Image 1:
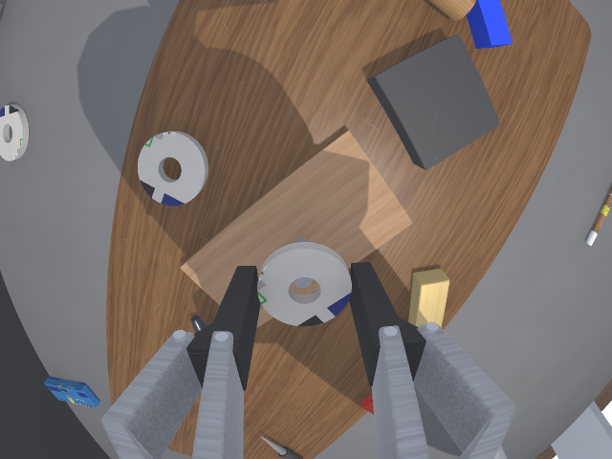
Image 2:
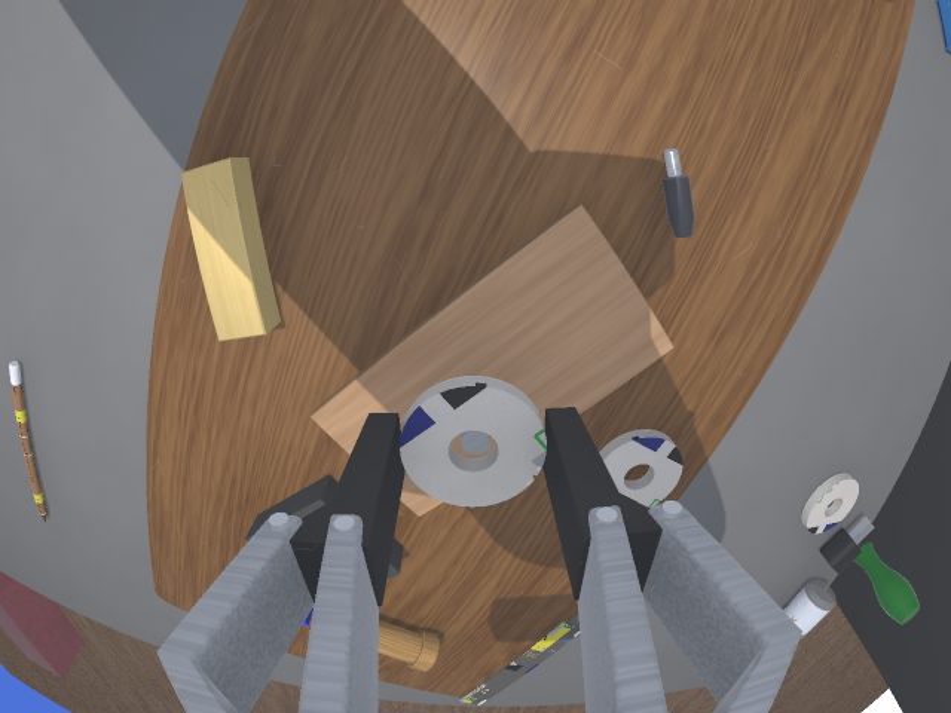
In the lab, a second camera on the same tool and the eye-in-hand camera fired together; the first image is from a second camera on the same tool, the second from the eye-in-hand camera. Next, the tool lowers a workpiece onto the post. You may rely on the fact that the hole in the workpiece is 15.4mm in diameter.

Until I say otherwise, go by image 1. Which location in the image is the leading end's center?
[304, 282]
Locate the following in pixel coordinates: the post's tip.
[302, 279]
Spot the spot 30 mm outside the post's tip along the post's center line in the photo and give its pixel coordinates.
[303, 319]
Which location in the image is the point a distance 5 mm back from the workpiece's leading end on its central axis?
[304, 288]
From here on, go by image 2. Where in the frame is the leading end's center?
[473, 439]
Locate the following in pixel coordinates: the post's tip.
[475, 442]
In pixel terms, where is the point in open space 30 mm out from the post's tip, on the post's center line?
[478, 505]
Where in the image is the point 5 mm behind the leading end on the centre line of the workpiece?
[473, 447]
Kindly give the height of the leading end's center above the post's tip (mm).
0.2
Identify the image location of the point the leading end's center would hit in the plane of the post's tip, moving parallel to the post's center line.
[473, 438]
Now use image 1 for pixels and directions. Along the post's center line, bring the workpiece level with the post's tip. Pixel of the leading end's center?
[304, 282]
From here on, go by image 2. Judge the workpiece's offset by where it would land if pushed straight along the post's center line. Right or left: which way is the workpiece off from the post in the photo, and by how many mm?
Left, 0.9 mm
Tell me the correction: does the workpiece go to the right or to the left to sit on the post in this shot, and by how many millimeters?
To the right, 0.9 millimeters
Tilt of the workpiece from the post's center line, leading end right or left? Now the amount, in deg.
0°
